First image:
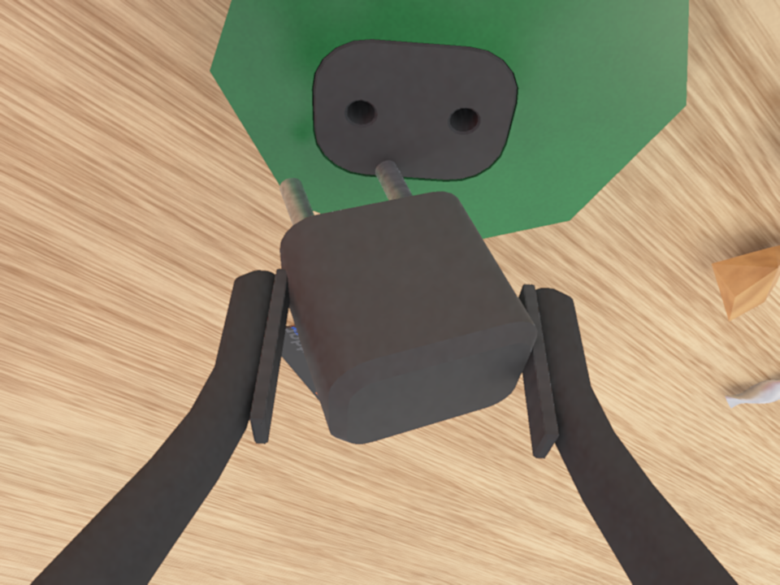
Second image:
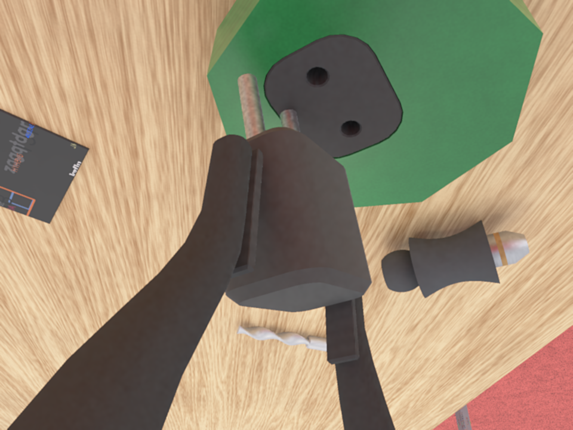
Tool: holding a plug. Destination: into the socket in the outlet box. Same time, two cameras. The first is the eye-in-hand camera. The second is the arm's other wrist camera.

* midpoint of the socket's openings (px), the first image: [412, 117]
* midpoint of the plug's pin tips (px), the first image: [338, 176]
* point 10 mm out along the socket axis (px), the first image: [412, 152]
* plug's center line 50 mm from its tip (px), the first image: [437, 394]
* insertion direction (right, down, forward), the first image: [0.02, -0.77, 0.64]
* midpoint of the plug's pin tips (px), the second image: [268, 96]
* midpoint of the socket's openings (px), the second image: [334, 104]
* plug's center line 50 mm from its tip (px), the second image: [305, 298]
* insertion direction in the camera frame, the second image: [0.02, -0.77, 0.64]
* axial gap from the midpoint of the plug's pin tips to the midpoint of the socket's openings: 4.2 mm
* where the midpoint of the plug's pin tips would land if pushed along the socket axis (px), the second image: [269, 86]
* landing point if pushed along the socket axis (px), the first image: [340, 162]

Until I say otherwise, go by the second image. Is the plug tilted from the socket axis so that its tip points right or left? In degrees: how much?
left, 10.1 degrees

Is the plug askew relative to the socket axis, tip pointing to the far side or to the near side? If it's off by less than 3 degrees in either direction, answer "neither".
near side

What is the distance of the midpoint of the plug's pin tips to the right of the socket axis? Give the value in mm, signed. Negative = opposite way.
-16.6

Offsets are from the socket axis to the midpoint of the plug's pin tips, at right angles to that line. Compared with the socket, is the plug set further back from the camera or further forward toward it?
Further forward

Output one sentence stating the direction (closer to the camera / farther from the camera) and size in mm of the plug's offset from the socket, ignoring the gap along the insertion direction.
The plug is 5.7 mm closer to the camera.
